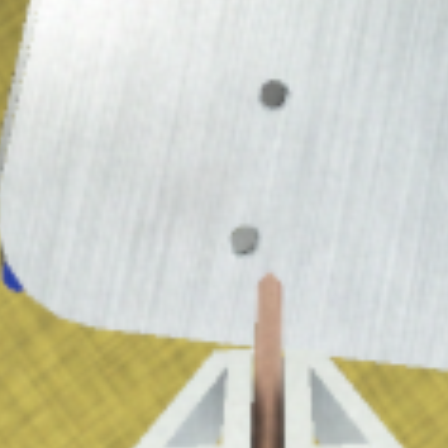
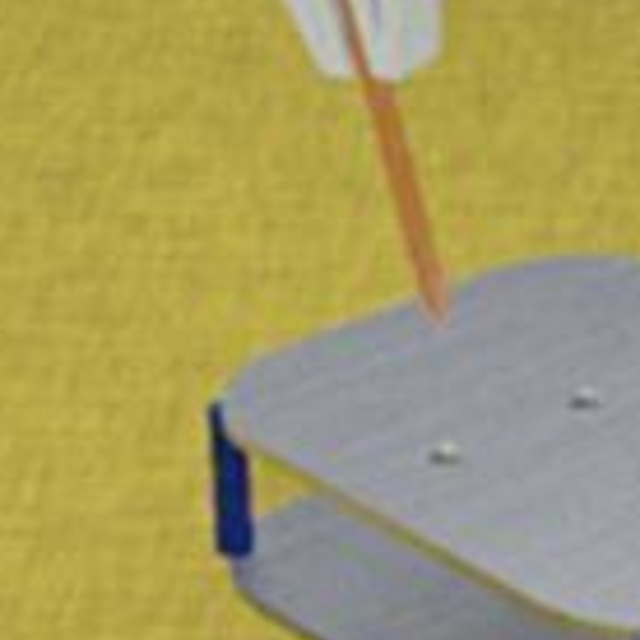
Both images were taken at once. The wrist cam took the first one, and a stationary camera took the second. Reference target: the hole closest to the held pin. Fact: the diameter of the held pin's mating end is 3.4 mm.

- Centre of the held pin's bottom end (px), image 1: (269, 273)
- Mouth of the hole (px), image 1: (244, 241)
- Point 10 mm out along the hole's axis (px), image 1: (257, 261)
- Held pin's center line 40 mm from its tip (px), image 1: (267, 420)
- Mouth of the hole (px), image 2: (444, 455)
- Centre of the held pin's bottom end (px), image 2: (444, 333)
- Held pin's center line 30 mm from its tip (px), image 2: (380, 96)
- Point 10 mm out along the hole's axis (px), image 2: (442, 377)
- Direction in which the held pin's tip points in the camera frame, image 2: [0.24, 0.93, 0.27]
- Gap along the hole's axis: 15.8 mm
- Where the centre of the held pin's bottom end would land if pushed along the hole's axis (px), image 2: (448, 455)
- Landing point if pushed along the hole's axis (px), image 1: (248, 240)
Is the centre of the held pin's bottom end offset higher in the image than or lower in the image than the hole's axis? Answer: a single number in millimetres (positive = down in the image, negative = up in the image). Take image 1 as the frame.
-0.1
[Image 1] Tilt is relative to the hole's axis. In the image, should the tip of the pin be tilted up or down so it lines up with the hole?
down
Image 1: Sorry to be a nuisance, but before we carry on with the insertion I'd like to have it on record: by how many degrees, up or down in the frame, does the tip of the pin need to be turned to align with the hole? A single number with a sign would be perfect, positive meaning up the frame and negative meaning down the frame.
-5°
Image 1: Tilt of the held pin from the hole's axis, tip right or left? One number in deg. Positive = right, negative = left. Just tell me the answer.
12
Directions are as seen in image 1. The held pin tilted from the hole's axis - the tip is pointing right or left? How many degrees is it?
Right, 12 degrees
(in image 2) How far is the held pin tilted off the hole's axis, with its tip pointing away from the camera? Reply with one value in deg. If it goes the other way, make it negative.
-4
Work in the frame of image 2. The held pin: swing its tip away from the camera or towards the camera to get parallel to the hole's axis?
Away
